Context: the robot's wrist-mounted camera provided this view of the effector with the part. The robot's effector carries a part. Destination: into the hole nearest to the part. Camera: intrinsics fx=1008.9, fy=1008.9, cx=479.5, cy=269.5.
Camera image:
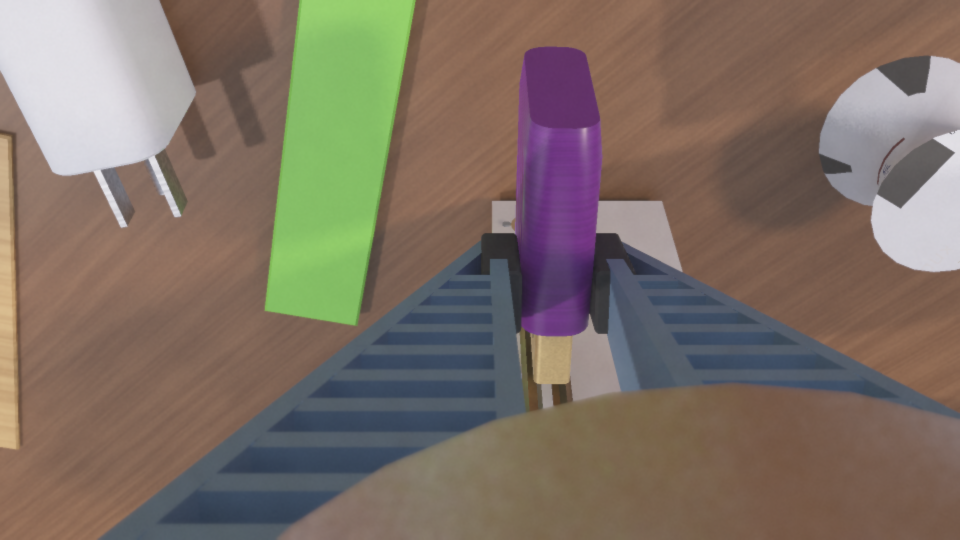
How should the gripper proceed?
It's lined up and straight, so slide it straight in.
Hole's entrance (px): (544, 362)
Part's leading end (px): (546, 327)
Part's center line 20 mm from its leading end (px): (551, 238)
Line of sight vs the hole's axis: 50 deg
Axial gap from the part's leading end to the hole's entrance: 8.9 mm
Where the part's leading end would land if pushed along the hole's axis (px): (545, 363)
